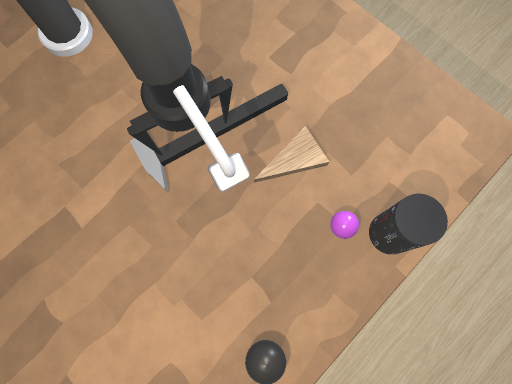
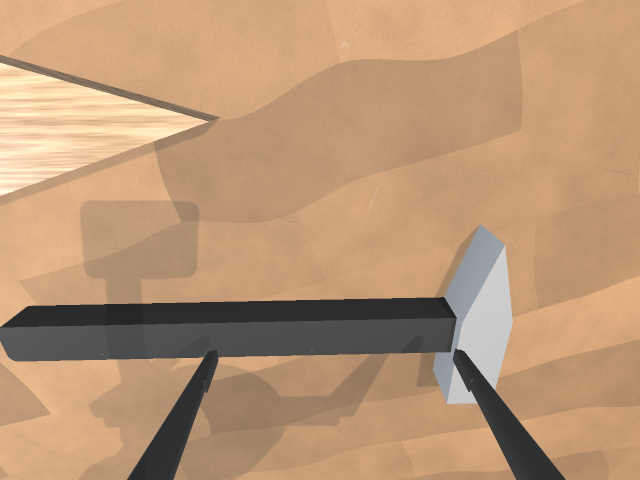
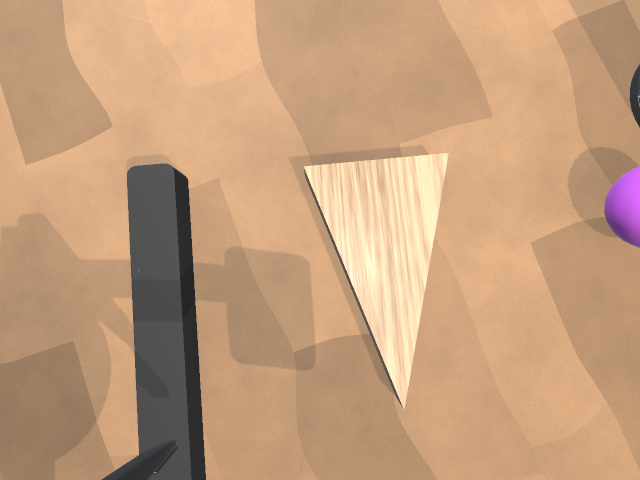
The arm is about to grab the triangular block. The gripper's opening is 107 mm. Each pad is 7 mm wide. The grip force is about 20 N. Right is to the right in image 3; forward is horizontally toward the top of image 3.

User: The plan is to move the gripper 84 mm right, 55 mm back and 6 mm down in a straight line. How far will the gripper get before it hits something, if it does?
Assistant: All the way
